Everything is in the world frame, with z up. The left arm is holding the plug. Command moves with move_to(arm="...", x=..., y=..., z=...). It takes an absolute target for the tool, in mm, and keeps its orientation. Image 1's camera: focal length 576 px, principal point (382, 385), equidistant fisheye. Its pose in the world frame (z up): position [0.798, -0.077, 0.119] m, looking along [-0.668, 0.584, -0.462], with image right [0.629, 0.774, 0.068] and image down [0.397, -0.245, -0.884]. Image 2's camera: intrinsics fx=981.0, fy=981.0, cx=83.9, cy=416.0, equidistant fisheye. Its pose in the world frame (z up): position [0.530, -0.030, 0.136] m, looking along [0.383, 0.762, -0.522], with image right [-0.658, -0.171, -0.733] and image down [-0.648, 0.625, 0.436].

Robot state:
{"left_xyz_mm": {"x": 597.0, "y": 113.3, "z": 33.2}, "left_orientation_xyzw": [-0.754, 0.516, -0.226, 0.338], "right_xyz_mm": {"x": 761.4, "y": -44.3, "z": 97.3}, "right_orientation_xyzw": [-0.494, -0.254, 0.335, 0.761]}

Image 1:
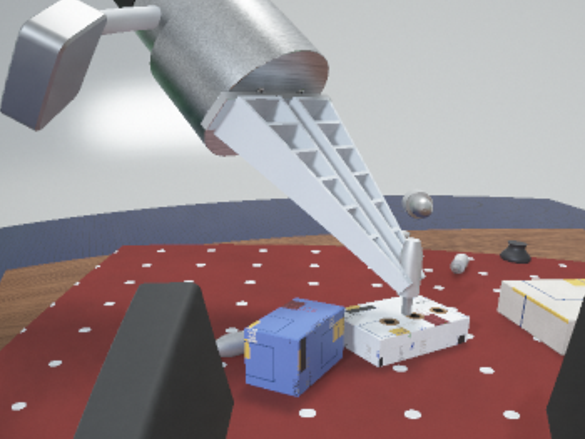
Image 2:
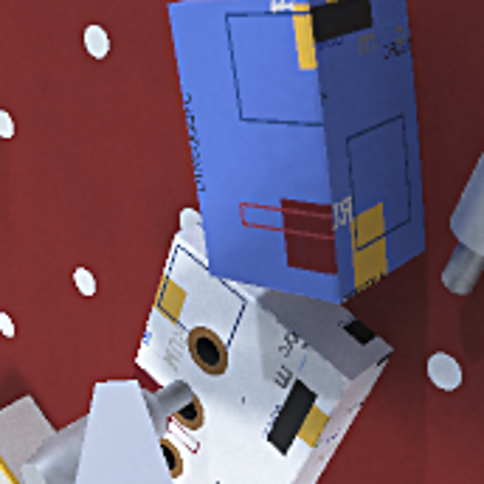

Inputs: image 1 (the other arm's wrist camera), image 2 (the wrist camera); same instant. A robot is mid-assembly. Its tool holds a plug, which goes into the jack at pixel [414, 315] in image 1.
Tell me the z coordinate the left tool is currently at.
33.2 mm

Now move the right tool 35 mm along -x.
move_to(arm="right", x=726.4, y=-44.3, z=97.3)

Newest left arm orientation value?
[-0.754, 0.516, -0.226, 0.338]
